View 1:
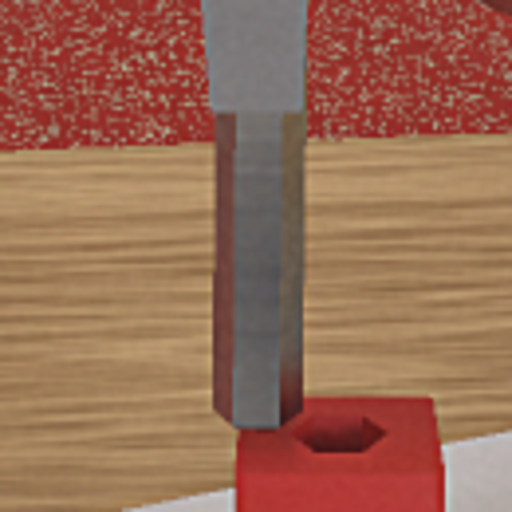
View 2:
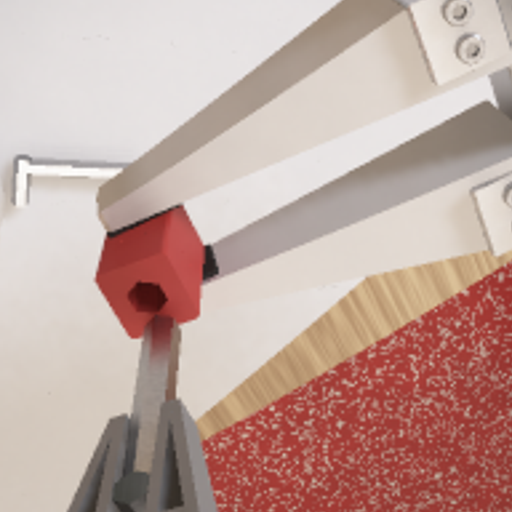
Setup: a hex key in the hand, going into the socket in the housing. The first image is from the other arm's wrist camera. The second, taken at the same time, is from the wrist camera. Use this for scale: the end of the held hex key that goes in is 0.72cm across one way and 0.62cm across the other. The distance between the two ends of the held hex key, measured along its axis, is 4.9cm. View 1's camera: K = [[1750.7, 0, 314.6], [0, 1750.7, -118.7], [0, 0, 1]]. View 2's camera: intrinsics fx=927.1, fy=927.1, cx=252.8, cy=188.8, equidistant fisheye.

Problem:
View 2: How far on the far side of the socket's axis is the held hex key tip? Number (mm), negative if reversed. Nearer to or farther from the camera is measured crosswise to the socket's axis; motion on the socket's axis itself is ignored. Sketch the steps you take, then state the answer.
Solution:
View 2: tip at (163, 327), socket at (147, 297)
View 1: tip at (257, 415), socket at (338, 433)
Let g be the gap along the axis, d the offset away from view 2's camera, and s the offset to the right in view 2
s ≈ 3.8 mm
In view 2 it looks 5.2 mm out along the axis: 0.59 g + 0.81 d - 0.01 s = 5.2
In view 1 it looks 1.3 mm out along the axis: 0.91 g + 0.21 d - 0.35 s = 1.3
Solving: g = 1.7 mm, d = 5.2 mm
Answer: +5.2

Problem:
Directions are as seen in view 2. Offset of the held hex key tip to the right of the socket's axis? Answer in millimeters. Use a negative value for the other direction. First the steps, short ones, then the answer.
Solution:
Tip at (163, 327), socket at (147, 297)
Gap along the axis ≈ 1.6 mm
Pushed straight in, it lands at (163, 322)
Its miss has a component of 19.7 px to the right
Scale that way ≈ 5.24 px/mm
Offset = 19.7 / 5.24 = 3.8 mm
Answer: +3.8
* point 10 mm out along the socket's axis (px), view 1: (338, 313)
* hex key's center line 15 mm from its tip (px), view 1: (259, 234)
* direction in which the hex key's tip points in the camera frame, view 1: [-0.01, 0.99, 0.12]
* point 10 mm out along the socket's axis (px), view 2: (142, 330)
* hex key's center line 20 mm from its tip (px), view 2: (154, 396)
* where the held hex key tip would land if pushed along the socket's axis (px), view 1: (257, 434)
